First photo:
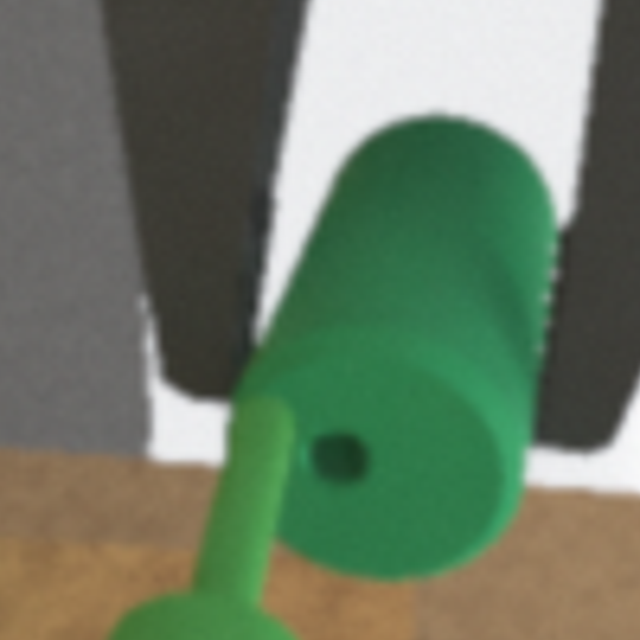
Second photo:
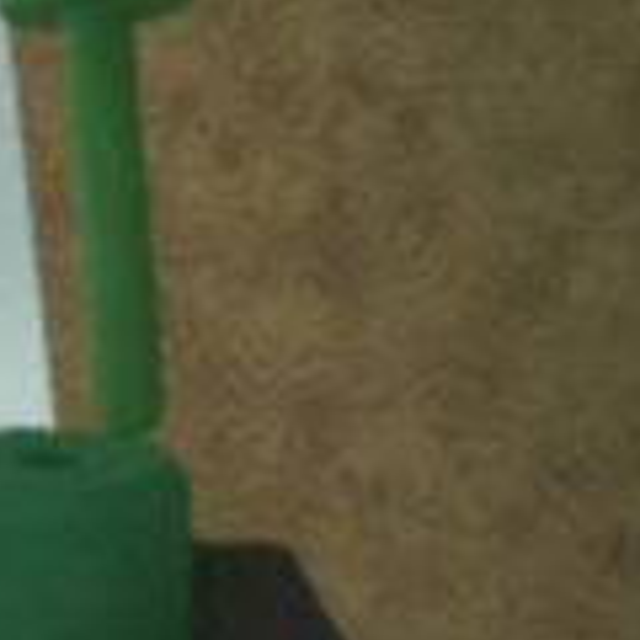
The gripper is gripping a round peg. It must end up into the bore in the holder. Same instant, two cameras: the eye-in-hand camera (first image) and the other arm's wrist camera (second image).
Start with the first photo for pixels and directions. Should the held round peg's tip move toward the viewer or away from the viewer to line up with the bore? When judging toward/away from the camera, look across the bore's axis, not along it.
away
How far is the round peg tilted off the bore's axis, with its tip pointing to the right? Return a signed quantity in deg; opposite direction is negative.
-5
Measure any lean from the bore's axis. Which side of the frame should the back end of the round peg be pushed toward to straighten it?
Left
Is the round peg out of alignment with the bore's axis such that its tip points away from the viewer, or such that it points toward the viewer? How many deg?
toward, 2°
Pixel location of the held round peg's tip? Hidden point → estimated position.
[267, 408]
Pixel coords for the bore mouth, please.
[336, 459]
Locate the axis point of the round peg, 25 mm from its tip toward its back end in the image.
[224, 593]
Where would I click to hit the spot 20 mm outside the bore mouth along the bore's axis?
[295, 591]
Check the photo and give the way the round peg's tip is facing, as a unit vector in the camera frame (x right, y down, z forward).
[0.11, -0.56, 0.82]
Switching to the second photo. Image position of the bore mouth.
[55, 458]
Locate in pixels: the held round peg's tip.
[131, 437]
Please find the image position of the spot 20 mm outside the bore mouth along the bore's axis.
[54, 217]
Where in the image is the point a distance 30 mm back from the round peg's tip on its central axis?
[99, 49]
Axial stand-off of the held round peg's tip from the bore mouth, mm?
3.0 mm
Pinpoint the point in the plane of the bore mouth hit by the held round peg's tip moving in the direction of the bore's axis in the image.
[131, 476]
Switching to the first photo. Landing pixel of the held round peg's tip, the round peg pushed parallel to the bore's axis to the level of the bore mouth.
[274, 391]
